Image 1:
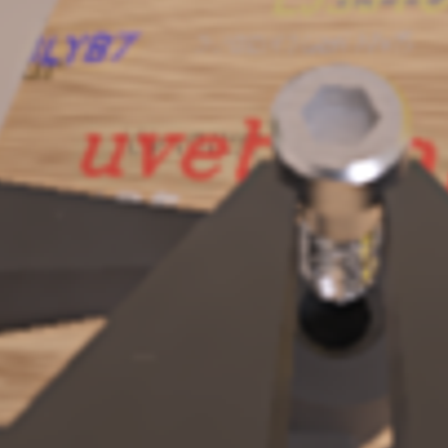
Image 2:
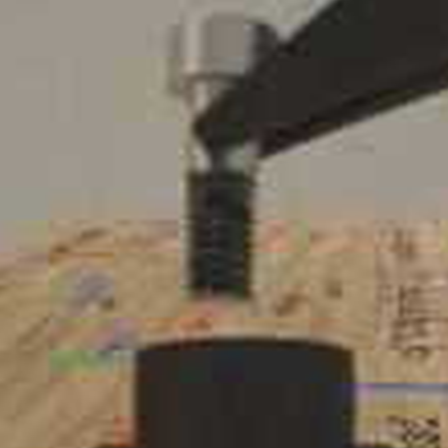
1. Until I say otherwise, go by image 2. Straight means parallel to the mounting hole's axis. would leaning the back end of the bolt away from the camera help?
yes

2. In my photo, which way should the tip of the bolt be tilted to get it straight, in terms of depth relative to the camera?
Toward the camera

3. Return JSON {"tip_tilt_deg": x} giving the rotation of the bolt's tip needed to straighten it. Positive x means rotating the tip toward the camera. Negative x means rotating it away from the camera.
{"tip_tilt_deg": 6}

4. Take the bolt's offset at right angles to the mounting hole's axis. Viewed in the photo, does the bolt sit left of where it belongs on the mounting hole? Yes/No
Yes

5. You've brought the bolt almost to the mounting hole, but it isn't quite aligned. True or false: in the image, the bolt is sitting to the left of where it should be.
True
